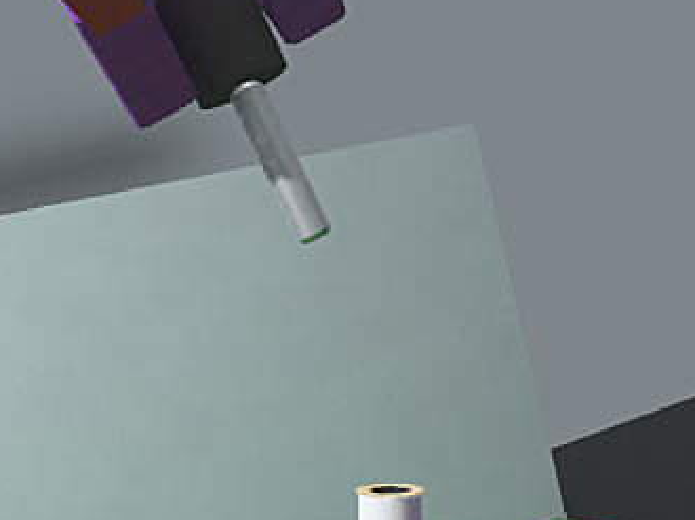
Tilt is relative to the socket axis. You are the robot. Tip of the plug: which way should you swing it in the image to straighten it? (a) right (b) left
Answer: b

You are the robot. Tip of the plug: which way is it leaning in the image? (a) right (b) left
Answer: a

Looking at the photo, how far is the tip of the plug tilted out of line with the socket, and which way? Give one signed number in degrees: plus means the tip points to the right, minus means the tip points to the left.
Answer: 24.6°

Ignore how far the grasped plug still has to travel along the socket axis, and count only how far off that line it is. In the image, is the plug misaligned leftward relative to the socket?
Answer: Yes

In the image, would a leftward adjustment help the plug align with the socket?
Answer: No

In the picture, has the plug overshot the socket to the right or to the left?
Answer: It has overshot to the left.
